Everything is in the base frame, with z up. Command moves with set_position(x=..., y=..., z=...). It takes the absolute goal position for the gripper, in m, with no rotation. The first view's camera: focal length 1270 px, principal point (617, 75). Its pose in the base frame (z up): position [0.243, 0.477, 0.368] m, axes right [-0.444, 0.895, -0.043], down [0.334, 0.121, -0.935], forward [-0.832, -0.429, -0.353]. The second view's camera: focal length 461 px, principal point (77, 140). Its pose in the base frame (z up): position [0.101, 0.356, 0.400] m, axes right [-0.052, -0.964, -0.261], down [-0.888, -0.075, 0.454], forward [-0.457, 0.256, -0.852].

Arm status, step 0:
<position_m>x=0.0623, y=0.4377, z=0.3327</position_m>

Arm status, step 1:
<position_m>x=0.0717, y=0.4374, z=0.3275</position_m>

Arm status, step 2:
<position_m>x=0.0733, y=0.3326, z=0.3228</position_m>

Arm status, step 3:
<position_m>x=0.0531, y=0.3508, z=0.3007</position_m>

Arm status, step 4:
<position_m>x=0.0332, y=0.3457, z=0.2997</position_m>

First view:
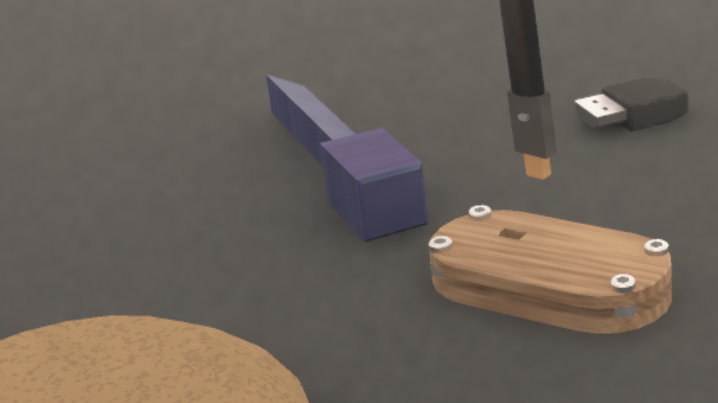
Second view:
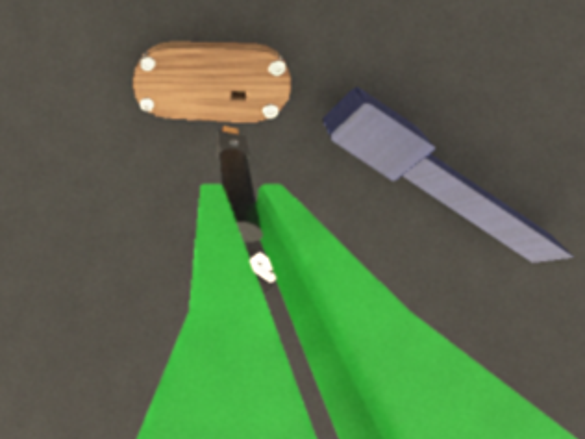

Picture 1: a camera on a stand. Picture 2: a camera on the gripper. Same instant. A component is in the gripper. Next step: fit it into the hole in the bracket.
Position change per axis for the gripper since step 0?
x=-0.0291, y=-0.0920, z=-0.0330

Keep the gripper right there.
set_position(x=0.0332, y=0.3457, z=0.2997)
